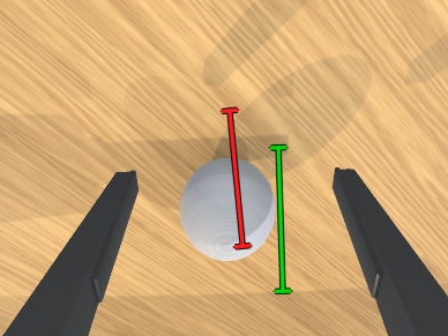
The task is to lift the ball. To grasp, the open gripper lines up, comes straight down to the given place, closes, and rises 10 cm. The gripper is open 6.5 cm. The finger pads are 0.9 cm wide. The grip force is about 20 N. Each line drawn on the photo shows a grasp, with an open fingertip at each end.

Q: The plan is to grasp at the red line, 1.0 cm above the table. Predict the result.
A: It's held firmly, and lifts cleanly.
